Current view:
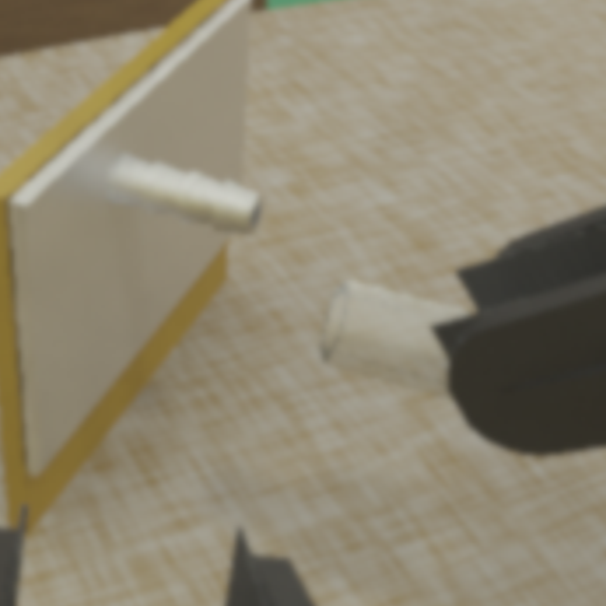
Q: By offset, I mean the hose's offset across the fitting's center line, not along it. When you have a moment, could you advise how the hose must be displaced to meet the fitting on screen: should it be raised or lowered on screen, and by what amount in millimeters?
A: Raised, 13.0 mm

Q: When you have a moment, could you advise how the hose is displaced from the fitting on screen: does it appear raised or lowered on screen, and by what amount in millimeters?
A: Lowered, 13.0 mm

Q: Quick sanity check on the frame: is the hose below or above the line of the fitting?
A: Below

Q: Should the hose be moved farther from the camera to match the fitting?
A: Yes

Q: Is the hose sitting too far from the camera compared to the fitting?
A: No

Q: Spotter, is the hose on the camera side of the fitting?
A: Yes
